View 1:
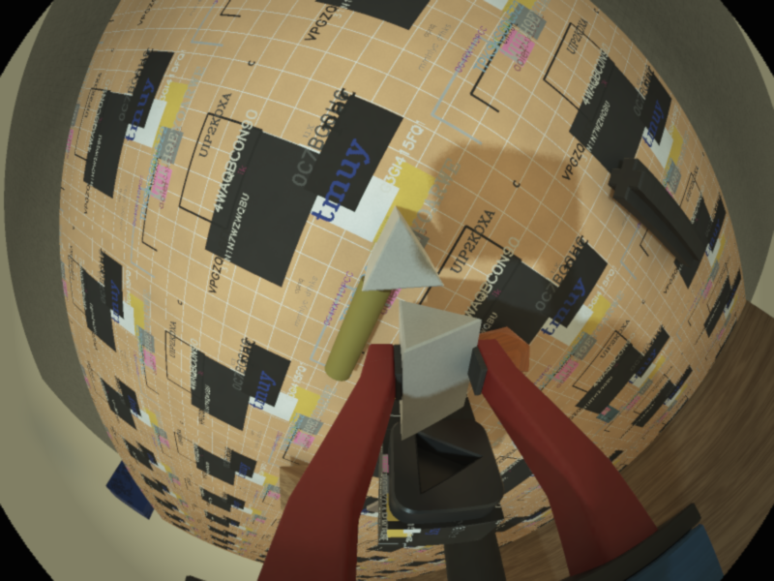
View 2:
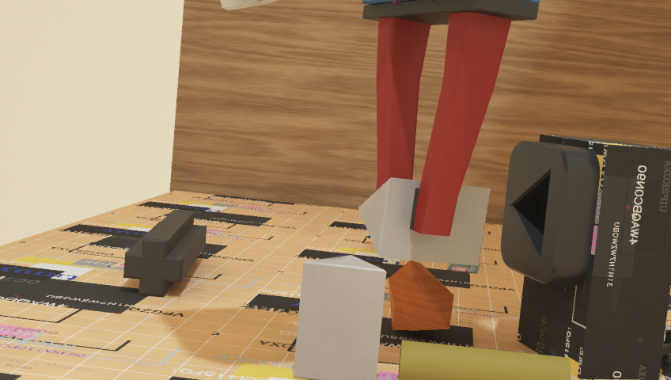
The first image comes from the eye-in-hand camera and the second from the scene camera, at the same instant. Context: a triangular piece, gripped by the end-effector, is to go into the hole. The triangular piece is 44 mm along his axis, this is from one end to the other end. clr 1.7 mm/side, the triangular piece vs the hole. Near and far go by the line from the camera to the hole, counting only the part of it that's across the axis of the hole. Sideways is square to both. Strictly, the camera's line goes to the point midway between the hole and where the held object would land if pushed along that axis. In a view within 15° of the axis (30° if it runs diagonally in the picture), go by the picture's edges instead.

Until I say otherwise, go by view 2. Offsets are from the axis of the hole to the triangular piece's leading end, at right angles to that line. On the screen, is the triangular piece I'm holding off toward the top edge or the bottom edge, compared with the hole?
bottom

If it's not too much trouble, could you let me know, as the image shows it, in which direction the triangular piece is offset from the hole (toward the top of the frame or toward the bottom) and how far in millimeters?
Toward the bottom of the frame, 6.0 mm

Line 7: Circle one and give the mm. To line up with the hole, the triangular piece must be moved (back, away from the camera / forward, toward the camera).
Back, away from the camera, 13.6 mm

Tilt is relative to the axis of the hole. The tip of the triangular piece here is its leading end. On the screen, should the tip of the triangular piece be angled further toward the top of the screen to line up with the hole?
Yes

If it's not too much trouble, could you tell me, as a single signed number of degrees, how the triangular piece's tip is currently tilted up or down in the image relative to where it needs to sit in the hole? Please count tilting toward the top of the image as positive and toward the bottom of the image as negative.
-2°

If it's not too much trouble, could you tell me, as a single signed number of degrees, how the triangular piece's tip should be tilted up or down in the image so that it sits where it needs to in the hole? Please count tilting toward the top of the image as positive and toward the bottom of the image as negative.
+2°

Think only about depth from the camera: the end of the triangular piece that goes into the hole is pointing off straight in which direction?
Away from the camera

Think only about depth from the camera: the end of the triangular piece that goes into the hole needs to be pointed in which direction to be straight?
Toward the camera
